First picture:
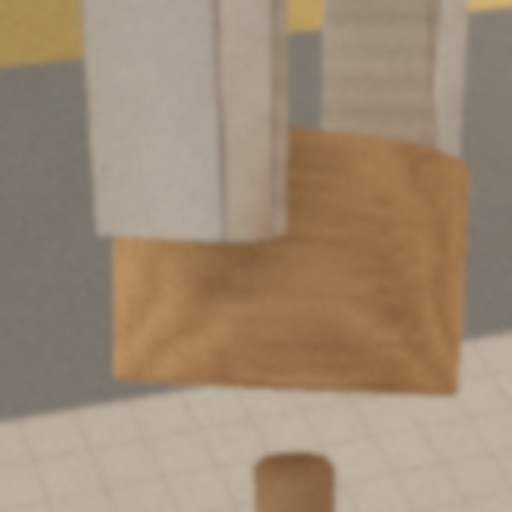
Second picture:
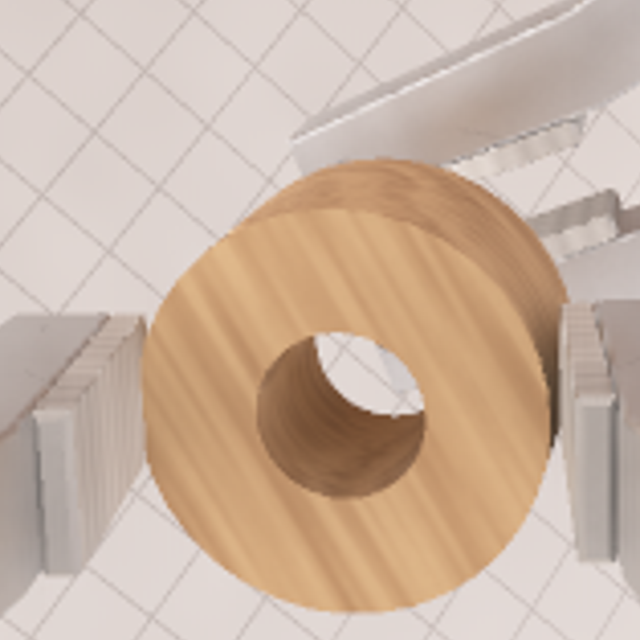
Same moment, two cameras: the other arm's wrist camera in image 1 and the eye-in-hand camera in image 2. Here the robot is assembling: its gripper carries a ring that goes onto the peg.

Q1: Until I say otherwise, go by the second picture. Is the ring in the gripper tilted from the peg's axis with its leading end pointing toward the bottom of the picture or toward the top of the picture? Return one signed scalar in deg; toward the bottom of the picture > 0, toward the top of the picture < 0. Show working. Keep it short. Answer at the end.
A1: Leading end at (390, 342)
10 mm back along its center line: (365, 380)
If it were straight, that would be at (388, 377)
The difference has a component of 3.0 px toward the bottom of the picture
At about 13.04 px/mm, that's 3.0 / 13.04 = 0.2 mm
Its back end leans asin(0.2 / 10) = 1° that way, so its leading end points toward the top of the picture
Answer: -1

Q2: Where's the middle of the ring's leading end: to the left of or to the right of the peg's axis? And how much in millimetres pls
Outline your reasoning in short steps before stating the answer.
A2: Leading end at (390, 342), peg at (402, 313)
Gap along the axis ≈ 5.9 mm
Pushed straight on, it lands at (392, 323)
Its miss has a component of 9.9 px to the left
Scale that way ≈ 12.15 px/mm
Offset = 9.9 / 12.15 = 0.8 mm
Answer: left, 0.8 mm

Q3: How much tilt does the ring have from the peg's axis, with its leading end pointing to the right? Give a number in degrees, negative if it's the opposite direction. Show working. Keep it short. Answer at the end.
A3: Leading end at (390, 342)
10 mm back along its center line: (365, 380)
If it were straight, that would be at (388, 377)
The difference has a component of 22.9 px to the left
At about 13.47 px/mm, that's 22.9 / 13.47 = 1.7 mm
Its back end leans asin(1.7 / 10) = 10° that way, so its leading end points to the right
Answer: +10

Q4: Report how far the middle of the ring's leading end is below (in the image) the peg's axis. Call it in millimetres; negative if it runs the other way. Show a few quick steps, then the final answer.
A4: Leading end at (390, 342), peg at (402, 313)
Gap along the axis ≈ 5.9 mm
Pushed straight on, it lands at (392, 323)
Its miss has a component of 10.2 px toward the bottom of the picture
Scale that way ≈ 11.85 px/mm
Offset = 10.2 / 11.85 = 0.9 mm
Answer: +0.9

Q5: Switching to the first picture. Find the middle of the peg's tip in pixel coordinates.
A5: (294, 458)

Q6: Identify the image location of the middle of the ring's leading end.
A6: (287, 387)

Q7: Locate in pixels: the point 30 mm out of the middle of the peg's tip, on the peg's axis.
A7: (285, 85)

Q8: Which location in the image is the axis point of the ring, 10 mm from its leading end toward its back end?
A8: (291, 268)

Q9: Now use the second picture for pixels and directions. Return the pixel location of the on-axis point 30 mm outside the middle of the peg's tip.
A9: (395, 423)

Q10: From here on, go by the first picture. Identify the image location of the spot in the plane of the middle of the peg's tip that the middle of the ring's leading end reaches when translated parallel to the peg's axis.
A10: (289, 455)
